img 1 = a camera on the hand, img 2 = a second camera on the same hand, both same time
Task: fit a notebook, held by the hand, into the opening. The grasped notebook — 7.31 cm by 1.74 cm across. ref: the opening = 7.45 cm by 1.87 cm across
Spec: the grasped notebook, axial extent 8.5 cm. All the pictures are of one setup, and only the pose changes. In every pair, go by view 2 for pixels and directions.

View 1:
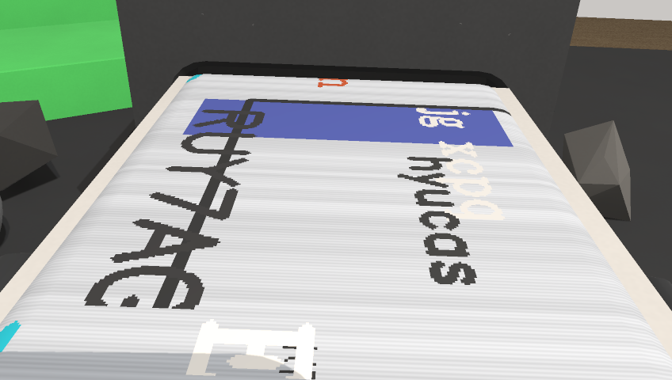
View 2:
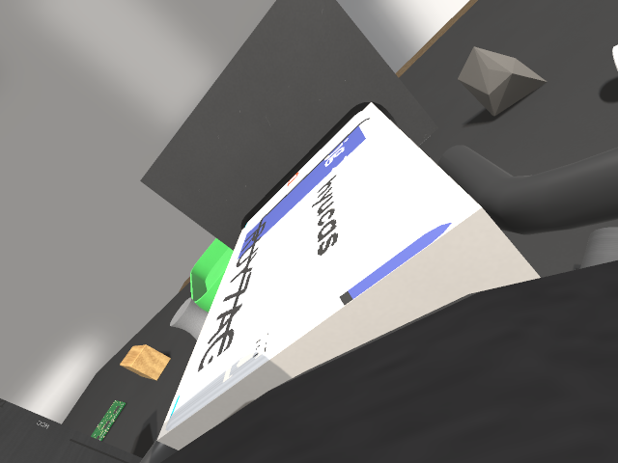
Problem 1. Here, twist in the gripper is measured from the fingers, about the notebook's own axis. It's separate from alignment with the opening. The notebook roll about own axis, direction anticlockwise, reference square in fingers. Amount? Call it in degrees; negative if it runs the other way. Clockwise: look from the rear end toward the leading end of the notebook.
0
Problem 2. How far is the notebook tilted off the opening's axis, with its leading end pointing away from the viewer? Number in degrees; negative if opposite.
0
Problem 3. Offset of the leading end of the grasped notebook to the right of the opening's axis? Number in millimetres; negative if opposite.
-0.1
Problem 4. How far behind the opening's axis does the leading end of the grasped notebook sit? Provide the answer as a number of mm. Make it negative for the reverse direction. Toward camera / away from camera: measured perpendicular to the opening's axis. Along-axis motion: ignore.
-0.1
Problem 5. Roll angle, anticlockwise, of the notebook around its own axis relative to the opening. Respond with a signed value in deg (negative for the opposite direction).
0
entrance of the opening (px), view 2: (313, 185)

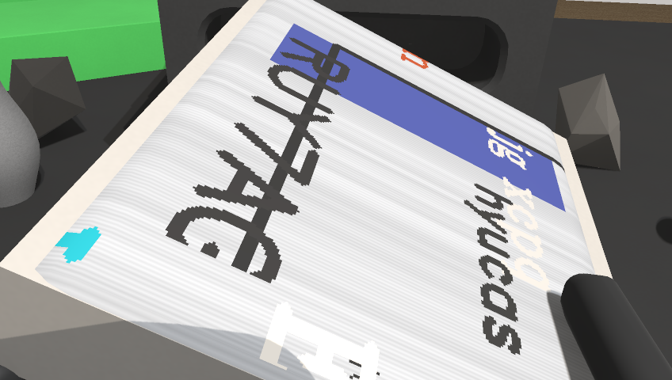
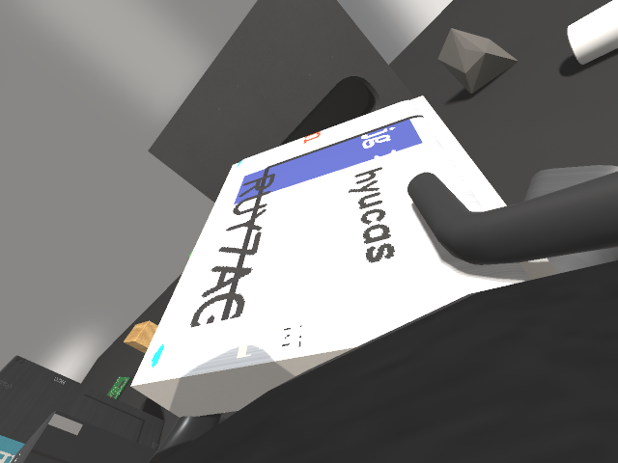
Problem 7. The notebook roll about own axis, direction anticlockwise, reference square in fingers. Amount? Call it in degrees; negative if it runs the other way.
-24
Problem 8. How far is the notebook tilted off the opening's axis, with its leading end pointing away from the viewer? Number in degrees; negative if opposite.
-9
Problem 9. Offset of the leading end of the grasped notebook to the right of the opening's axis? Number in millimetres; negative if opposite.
8.5
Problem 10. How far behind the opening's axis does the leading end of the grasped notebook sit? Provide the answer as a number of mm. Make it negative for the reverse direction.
-7.5
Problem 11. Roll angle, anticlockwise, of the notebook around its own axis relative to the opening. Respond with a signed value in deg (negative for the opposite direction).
-24
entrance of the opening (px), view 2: (305, 154)

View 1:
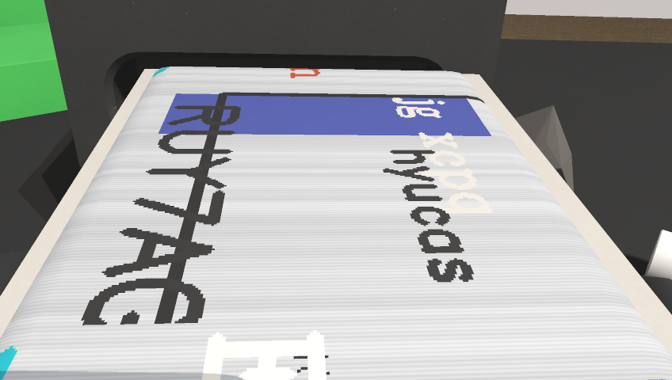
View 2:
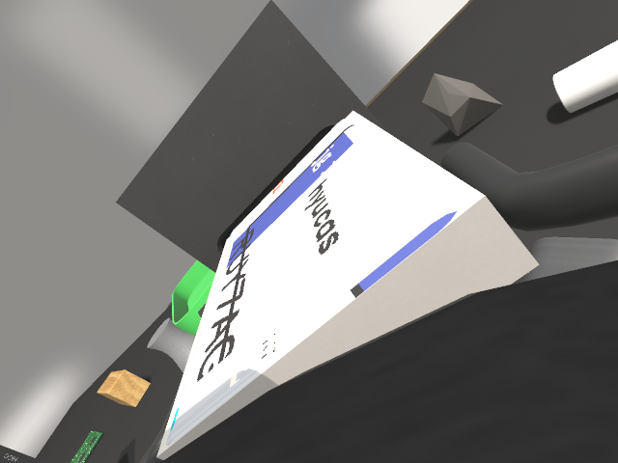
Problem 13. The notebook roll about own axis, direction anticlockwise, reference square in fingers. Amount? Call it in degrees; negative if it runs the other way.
-1
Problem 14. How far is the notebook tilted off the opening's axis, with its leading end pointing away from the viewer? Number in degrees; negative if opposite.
-1
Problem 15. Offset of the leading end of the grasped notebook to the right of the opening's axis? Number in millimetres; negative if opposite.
4.4
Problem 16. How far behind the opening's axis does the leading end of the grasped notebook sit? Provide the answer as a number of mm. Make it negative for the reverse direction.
-5.7
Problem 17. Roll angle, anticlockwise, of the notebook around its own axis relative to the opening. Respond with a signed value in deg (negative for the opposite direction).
0
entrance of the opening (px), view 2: (286, 204)

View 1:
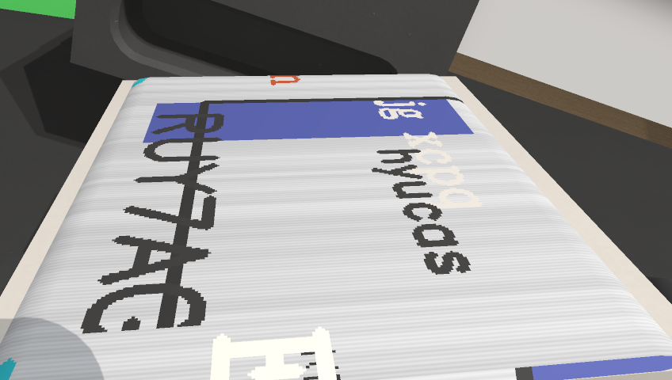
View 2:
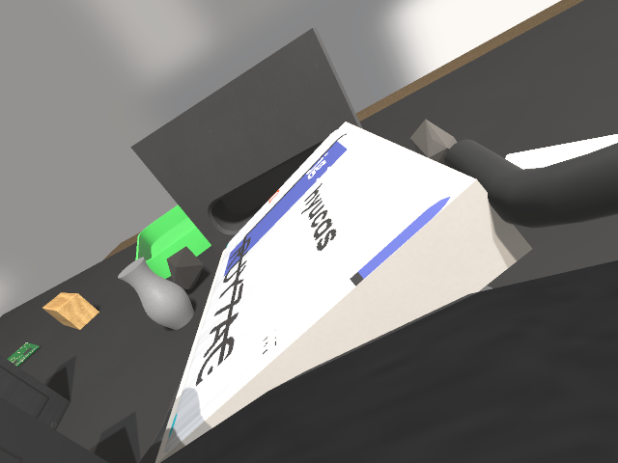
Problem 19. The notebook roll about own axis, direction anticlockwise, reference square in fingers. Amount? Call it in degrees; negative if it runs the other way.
0
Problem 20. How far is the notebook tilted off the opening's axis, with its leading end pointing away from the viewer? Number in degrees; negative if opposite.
7
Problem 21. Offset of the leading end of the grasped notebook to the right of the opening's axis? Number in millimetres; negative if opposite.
8.5
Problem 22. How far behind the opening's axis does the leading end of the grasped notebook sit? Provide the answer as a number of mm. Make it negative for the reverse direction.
-8.2
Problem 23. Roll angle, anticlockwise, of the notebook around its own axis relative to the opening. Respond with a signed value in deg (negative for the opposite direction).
17
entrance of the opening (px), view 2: (276, 191)

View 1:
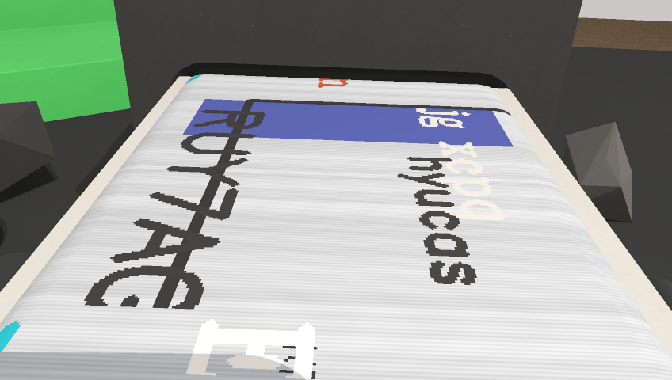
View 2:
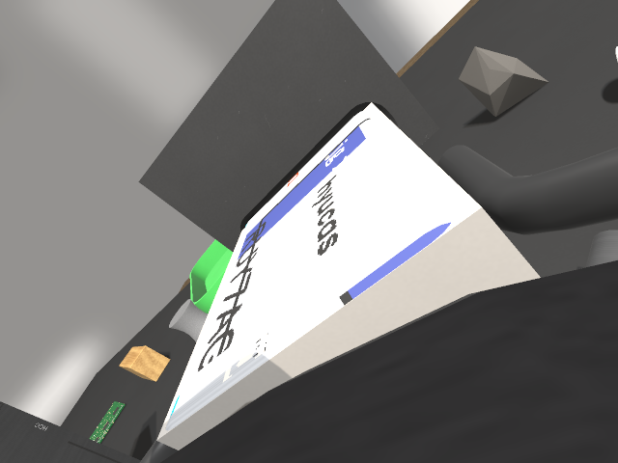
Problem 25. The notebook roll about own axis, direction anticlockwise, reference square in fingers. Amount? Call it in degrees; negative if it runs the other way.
0
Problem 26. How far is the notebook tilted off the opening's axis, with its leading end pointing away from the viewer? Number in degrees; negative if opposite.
0
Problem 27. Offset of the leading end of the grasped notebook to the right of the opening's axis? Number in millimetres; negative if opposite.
0.0
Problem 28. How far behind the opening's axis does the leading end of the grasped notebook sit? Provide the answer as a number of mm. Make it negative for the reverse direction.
0.0
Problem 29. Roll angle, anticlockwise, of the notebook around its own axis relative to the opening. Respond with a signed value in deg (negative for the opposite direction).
0
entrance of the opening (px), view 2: (313, 186)

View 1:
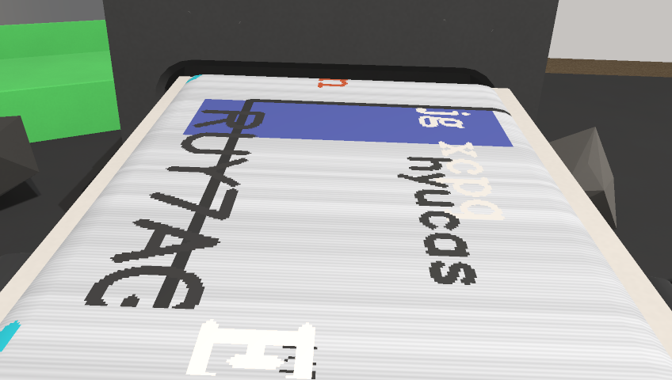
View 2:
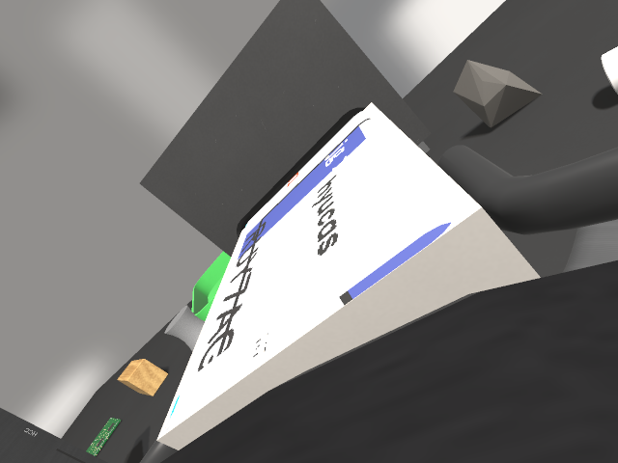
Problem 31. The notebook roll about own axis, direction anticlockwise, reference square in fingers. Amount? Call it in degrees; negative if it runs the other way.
0
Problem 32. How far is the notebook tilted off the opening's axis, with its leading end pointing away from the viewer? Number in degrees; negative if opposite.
-4
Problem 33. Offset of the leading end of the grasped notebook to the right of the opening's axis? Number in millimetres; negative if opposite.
1.9
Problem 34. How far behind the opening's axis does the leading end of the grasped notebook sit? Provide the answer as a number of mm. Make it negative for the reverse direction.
-2.2
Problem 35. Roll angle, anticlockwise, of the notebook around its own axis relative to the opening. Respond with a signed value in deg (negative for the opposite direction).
0
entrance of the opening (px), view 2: (307, 190)
